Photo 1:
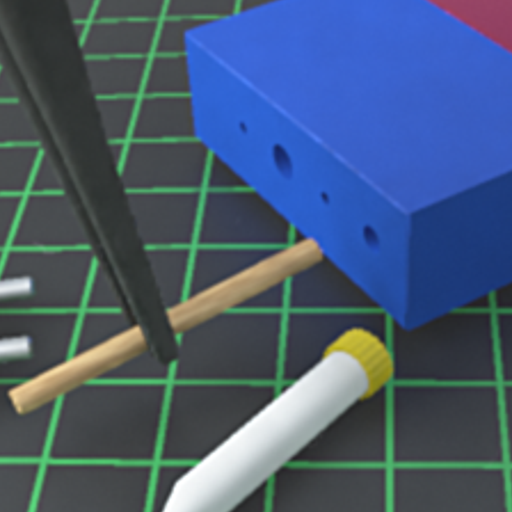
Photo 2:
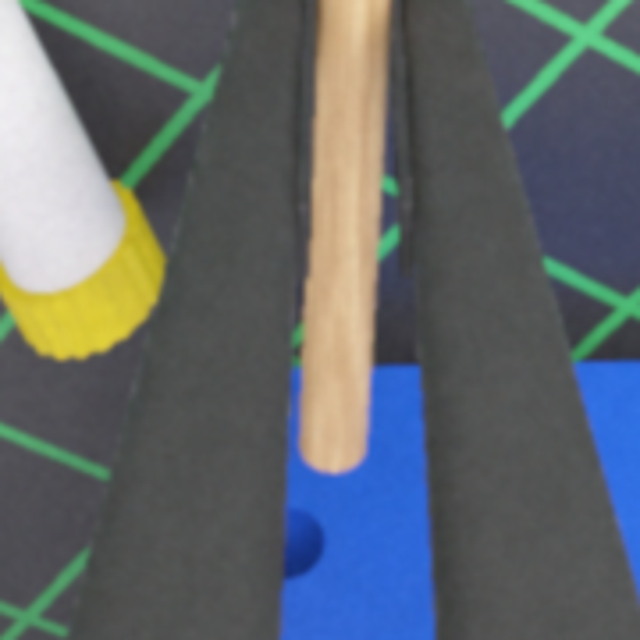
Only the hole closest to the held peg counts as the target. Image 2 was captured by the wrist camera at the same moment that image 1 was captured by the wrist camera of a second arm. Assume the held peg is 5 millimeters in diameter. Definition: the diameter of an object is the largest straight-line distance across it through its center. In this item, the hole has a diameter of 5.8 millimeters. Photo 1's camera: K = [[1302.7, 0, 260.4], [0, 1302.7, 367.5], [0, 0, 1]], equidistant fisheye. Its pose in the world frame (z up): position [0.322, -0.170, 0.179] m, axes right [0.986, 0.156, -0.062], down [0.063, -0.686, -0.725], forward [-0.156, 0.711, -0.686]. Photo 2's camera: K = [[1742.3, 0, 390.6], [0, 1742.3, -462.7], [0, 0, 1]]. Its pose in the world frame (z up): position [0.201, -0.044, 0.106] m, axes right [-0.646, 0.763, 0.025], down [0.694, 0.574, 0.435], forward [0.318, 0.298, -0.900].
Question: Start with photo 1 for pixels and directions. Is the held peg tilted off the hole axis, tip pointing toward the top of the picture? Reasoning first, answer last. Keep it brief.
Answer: Tip at (316, 248)
50 mm back along its center line: (90, 364)
If it were straight, that would be at (88, 347)
The difference has a component of 16.7 px toward the bottom of the picture
At about 5.35 px/mm, that's 16.7 / 5.35 = 3.1 mm
Its tail end leans asin(3.1 / 50) = 4° that way, so its tip points toward the top of the picture
Answer: Yes
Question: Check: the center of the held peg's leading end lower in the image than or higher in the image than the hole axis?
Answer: Higher
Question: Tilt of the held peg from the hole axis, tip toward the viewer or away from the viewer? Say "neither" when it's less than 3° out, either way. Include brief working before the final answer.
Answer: If it were straight, the held peg would be seen about 66° from end-on
It's seen about 73° from end-on
Its tail end leans 73 - 66 = 7° away from the viewer, so its tip points toward the viewer
Answer: Toward
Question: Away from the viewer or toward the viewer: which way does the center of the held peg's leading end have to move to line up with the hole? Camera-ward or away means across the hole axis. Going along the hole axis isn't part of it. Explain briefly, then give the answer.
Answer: Photo 1: tip at (316, 248), hole at (371, 238)
Photo 2: tip at (332, 448), hole at (287, 542)
Let g be the gap along the axis, d the offset away from photo 1's camera, and s the offset downward in photo 1
s ≈ -2.5 mm
In photo 1 it looks 10.7 mm out along the axis: 0.89 g + 0.45 d = 10.7
In photo 2 it looks 3.6 mm across the axis (right is positive): 0.77 d - 0.64 s = 3.6
Solving: g = 10.7 mm, d = 2.6 mm
Answer: Toward
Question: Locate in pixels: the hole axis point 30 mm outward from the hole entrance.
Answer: (241, 295)
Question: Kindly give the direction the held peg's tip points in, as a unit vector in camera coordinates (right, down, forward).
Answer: [0.86, -0.46, 0.21]
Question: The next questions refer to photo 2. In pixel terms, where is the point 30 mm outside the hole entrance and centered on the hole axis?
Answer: (277, 260)
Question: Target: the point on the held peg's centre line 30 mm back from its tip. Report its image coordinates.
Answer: (349, 105)
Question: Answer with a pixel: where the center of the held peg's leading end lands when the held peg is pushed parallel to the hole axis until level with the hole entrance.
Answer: (334, 541)
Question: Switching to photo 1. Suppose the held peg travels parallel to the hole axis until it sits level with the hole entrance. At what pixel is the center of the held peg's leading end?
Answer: (361, 229)
